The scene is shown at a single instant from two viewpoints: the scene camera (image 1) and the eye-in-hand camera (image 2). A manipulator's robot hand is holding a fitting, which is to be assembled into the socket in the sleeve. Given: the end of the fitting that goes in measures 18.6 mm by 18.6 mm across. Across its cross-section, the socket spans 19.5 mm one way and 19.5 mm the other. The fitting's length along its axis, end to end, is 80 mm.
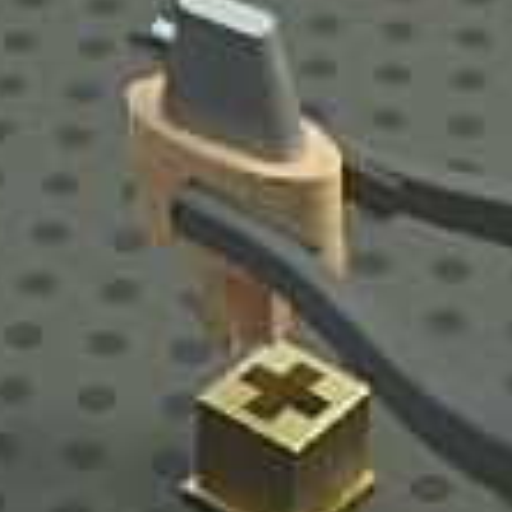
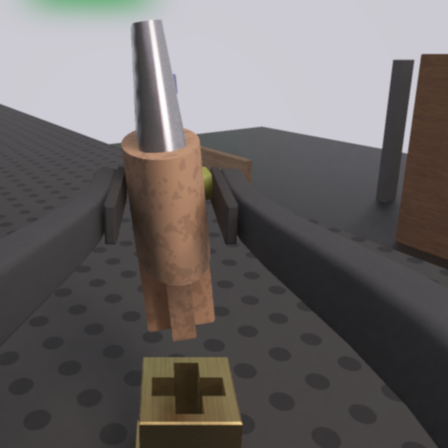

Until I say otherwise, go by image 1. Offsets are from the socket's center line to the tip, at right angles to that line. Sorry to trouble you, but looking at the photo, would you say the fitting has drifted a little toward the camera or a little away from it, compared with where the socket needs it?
away
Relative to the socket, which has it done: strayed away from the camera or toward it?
away
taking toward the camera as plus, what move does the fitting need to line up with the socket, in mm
+4.5 mm
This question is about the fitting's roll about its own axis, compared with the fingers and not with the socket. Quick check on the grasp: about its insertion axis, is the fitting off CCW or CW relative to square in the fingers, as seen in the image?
CCW
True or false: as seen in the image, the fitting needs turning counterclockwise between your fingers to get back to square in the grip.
False
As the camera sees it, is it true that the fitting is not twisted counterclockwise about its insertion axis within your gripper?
No
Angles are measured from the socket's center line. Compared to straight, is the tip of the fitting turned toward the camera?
No
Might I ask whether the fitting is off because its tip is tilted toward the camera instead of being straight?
No
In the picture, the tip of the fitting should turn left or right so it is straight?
left
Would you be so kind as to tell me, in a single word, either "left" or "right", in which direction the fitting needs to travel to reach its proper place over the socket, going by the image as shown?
right
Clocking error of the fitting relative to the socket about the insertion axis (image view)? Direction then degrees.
CCW 5.3 deg
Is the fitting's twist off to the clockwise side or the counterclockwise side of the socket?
counterclockwise
